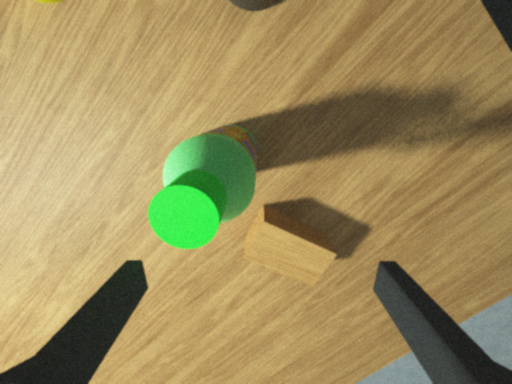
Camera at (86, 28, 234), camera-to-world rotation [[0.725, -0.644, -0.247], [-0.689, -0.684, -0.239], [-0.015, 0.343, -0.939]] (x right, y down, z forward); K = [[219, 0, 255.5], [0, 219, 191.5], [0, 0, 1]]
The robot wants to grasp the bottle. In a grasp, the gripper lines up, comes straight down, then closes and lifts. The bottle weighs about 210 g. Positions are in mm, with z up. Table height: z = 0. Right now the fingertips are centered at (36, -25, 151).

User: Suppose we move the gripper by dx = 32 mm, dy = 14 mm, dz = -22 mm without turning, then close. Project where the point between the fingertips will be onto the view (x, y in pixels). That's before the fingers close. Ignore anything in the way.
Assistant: (286, 196)

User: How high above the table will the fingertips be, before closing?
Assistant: 129 mm

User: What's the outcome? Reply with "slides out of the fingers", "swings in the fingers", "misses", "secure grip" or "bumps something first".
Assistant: bumps something first

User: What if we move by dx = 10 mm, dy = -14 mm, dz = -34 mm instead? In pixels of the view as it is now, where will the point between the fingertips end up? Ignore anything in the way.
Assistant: (287, 241)

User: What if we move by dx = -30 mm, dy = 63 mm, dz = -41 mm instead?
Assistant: (152, 193)

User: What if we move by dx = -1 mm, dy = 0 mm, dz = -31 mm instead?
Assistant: (258, 240)

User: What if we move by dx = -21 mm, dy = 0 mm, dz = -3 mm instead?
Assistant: (229, 294)

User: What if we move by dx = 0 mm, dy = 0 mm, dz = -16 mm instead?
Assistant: (259, 255)

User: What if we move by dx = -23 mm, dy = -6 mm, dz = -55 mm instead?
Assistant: (242, 245)

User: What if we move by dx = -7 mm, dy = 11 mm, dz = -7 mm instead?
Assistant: (233, 260)

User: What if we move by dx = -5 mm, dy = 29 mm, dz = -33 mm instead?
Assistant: (219, 210)
